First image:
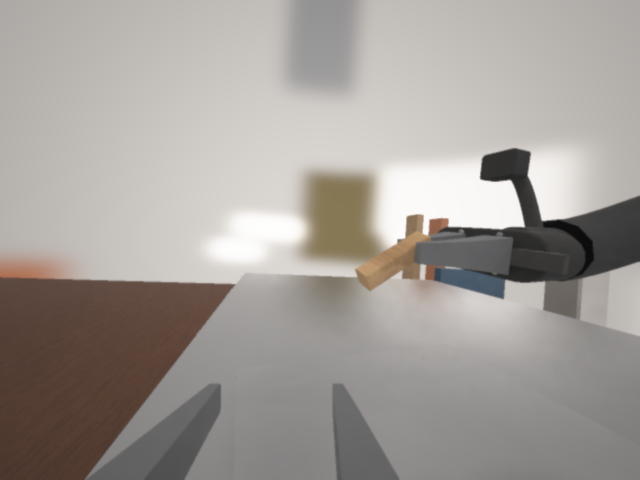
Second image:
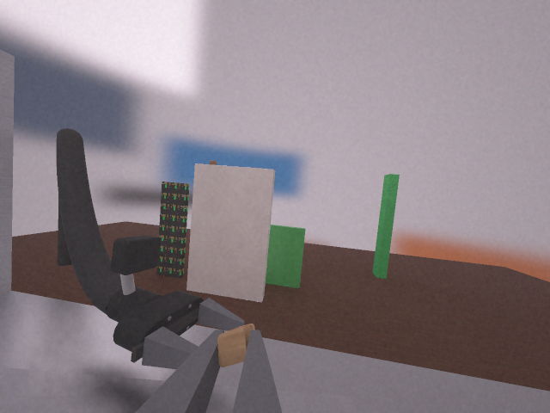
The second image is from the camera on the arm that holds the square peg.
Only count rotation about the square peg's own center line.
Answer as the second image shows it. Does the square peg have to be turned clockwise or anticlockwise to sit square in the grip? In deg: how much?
12° clockwise

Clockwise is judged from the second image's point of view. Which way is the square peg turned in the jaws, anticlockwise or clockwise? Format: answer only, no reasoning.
anticlockwise

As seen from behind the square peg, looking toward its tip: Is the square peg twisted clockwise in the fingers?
no
